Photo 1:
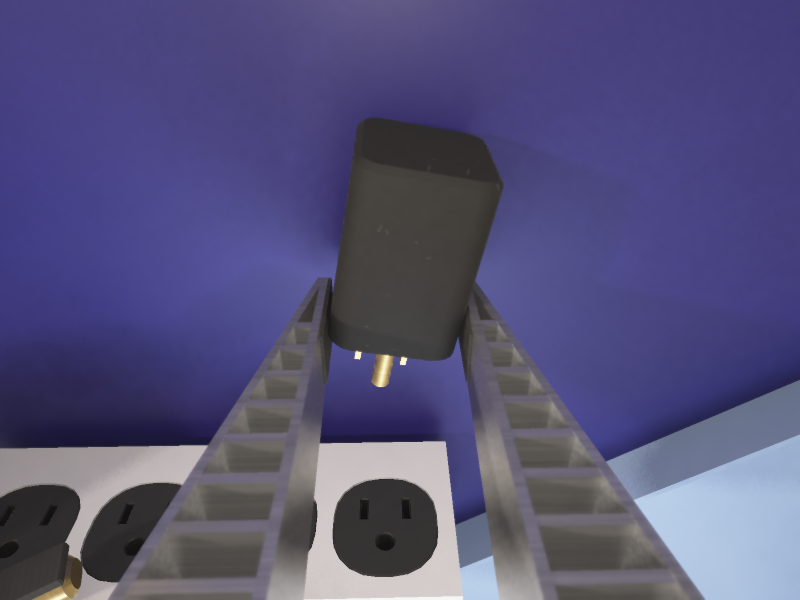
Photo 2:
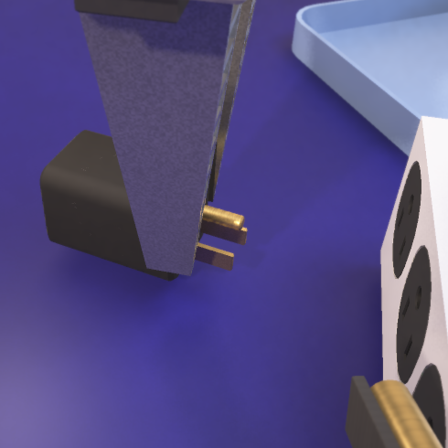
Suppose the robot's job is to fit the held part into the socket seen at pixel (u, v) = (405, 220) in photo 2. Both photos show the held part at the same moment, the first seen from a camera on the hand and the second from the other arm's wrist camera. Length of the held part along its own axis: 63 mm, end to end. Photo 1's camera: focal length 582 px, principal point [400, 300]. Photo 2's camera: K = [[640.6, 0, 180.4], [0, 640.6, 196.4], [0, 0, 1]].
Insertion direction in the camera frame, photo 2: [0.97, 0.16, -0.16]
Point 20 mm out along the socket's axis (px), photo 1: [384, 478]
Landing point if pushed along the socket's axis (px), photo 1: [382, 477]
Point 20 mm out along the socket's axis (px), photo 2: [334, 208]
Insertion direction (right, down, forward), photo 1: [0.00, 0.83, 0.56]

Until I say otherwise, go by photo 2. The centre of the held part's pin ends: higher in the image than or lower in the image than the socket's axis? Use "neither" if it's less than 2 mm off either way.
Lower

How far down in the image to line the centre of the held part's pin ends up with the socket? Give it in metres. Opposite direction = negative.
-0.0132
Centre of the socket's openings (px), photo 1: [385, 523]
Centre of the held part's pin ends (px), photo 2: [241, 237]

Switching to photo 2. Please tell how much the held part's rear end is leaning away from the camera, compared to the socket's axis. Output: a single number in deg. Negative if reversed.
8

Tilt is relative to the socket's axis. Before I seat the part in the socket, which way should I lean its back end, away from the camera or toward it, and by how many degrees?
Toward the camera, by 8 degrees.
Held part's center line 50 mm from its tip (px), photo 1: [415, 202]
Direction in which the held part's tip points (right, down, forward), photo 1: [-0.18, 0.81, 0.55]
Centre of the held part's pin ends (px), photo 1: [379, 367]

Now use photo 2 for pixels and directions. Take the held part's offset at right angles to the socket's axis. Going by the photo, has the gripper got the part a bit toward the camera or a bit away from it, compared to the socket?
A bit away from the camera, 10.2 mm.

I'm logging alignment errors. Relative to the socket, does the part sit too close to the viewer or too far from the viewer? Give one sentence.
It sits too far from the viewer.
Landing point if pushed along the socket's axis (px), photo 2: [392, 263]
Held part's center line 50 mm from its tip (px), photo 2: [99, 194]
